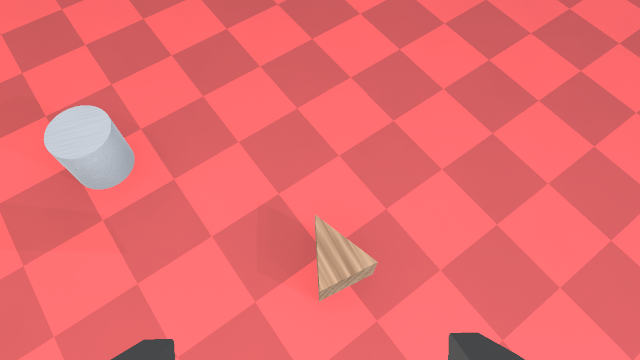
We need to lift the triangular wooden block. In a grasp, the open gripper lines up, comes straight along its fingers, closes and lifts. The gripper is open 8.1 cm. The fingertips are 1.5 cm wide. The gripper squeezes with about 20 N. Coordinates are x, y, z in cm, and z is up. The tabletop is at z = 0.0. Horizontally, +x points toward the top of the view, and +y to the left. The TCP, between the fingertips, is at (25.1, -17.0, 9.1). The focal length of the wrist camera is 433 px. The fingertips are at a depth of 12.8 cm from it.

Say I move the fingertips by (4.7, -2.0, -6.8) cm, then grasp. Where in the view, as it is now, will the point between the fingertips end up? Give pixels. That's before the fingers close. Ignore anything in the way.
(353, 270)

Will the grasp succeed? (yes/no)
no

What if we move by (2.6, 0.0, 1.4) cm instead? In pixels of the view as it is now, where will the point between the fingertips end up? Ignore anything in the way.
(313, 258)

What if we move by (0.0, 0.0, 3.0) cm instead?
(312, 343)

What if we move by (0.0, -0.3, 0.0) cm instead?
(322, 357)

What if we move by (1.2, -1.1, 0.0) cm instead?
(347, 317)

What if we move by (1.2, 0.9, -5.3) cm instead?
(291, 341)
